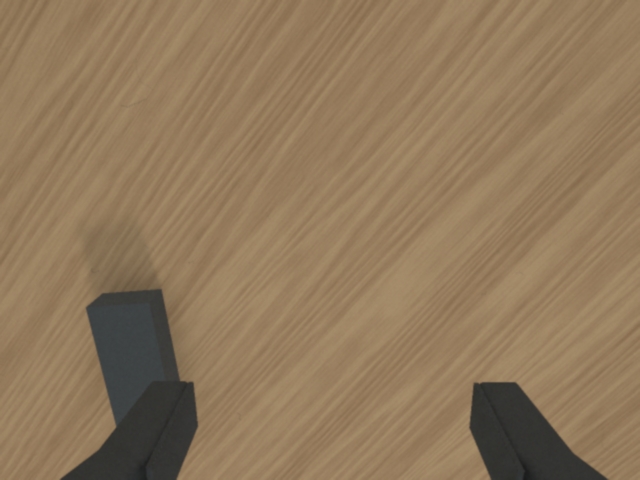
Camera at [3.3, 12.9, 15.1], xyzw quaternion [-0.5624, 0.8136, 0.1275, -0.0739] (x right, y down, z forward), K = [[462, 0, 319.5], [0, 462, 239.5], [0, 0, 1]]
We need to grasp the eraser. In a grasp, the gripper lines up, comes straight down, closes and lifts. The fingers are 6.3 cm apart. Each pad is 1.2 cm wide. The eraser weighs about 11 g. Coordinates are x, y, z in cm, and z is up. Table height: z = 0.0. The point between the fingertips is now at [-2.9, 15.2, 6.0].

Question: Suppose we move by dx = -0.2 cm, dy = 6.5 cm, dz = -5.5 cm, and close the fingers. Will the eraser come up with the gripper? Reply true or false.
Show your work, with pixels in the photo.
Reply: Open fingertips: [80, 363] and [252, 364]
Their height above the table: 0.5 cm
Way in: clear.
The fingers overlap it by 0.7 cm from their tips.
Width at the pads: 2.1 cm
Once gripped, the pads press on it head-on.
Weight: about 11 g
Center of mass: [140, 366], 0.1 cm horizontally from the middle of where it's gripped
The pads can hold that.
Answer: true
